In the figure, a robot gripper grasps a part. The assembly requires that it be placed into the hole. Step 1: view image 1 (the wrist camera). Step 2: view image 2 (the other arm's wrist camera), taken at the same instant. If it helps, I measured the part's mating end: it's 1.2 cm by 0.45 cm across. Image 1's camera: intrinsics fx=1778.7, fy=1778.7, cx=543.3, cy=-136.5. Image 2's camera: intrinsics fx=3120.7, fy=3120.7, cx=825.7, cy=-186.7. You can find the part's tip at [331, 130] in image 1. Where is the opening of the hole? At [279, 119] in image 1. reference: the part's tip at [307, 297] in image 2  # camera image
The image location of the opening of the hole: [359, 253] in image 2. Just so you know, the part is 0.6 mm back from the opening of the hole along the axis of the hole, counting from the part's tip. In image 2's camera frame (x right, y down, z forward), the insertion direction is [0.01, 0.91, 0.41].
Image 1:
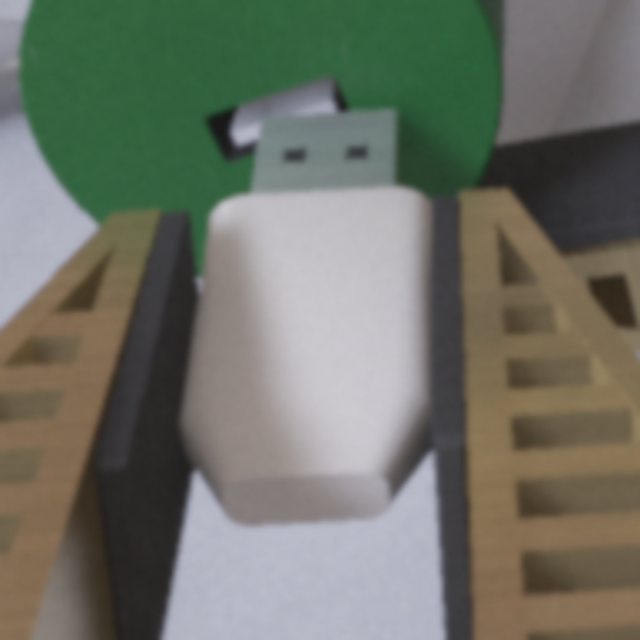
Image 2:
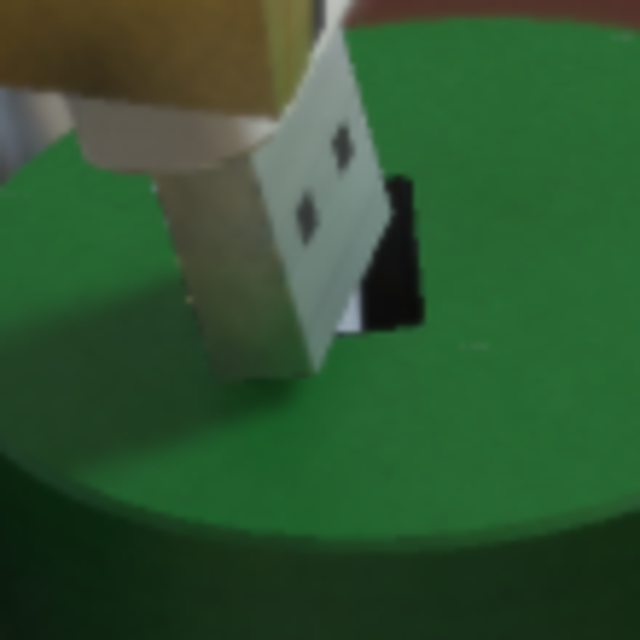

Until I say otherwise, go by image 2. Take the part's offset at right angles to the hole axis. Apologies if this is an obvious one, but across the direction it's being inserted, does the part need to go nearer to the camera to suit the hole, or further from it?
further

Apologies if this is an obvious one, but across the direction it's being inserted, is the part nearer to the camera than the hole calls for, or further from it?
nearer

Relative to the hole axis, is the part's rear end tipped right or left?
Left

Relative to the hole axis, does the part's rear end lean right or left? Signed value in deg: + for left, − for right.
9

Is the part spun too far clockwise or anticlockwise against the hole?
clockwise

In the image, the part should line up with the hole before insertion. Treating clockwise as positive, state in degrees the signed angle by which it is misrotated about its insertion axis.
+18°

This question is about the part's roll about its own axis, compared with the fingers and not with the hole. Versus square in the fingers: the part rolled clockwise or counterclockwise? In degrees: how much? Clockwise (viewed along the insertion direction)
0°

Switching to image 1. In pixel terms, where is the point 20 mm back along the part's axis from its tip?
[319, 296]

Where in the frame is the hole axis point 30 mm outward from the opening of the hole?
[227, 334]

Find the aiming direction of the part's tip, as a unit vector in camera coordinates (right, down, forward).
[-0.06, -0.53, 0.85]

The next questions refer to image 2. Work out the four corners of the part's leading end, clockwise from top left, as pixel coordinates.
[298, 221], [394, 214], [316, 380], [213, 386]

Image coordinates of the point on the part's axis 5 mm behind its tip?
[278, 199]

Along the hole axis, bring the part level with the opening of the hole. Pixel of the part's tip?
[308, 310]

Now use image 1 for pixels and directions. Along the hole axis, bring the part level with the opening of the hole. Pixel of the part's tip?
[331, 126]

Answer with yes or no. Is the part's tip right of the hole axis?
Yes

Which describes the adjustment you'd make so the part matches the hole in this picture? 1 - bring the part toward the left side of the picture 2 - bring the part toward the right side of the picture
1
